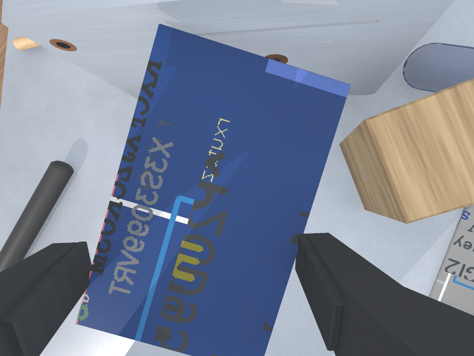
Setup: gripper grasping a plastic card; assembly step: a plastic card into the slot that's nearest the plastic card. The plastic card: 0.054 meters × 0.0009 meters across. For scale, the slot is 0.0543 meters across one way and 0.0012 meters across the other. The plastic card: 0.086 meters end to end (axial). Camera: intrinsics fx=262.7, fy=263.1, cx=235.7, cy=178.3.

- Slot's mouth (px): (270, 29)
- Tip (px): (256, 54)
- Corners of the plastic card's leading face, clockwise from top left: (164, 24), (346, 82), (344, 83), (165, 26)
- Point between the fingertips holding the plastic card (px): (194, 255)
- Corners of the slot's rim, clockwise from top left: (181, 35), (374, 19), (372, 22), (182, 37)
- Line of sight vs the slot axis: 59°
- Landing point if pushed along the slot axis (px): (257, 26)

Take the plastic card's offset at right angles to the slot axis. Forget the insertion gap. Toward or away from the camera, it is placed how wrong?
Too much toward the camera

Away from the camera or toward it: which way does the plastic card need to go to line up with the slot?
away

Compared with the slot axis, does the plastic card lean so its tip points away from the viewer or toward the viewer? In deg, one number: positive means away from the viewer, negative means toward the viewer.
-3

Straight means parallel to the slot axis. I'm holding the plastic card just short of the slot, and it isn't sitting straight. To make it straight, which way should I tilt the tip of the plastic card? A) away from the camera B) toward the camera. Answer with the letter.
A

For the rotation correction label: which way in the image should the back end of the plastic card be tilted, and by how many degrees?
Right, 14°

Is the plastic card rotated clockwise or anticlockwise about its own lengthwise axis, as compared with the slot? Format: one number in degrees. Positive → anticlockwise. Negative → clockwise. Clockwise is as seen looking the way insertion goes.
-15

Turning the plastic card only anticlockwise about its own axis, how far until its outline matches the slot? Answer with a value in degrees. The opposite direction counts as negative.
15
